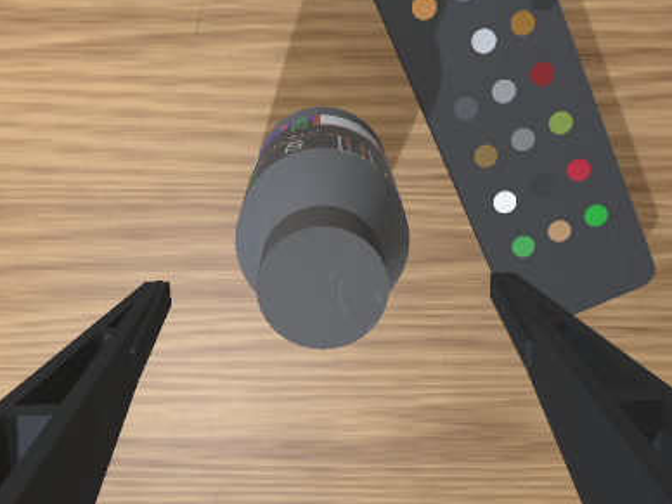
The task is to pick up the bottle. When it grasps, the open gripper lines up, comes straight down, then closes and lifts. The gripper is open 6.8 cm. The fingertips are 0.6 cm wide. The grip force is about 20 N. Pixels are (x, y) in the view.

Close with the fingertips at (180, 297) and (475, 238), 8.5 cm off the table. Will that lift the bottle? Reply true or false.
true
